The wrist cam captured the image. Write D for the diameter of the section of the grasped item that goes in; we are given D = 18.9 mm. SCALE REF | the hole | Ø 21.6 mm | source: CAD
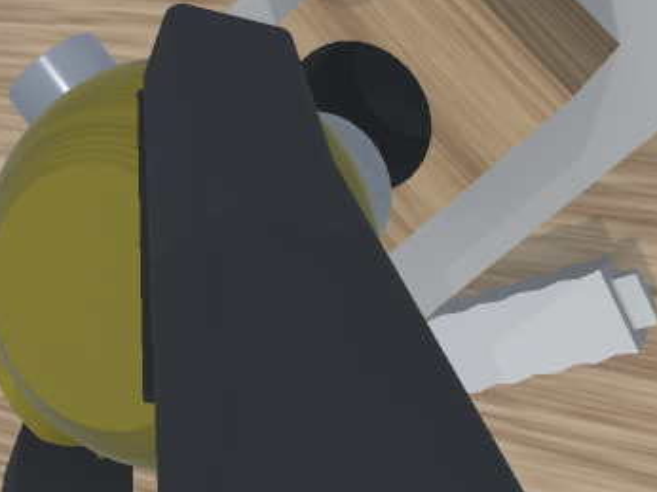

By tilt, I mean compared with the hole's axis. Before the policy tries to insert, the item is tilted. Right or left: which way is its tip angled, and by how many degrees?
Left, 2 degrees
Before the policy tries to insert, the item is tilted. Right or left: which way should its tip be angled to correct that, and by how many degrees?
Right, 2 degrees
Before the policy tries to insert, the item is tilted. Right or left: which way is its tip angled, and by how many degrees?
Left, 2 degrees
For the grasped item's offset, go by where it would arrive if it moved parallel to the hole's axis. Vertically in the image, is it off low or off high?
Low
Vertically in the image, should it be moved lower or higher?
Higher
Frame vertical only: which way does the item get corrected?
Toward the top
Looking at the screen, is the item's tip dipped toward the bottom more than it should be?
Yes
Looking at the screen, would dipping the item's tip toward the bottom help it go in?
No
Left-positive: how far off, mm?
-4.4 mm
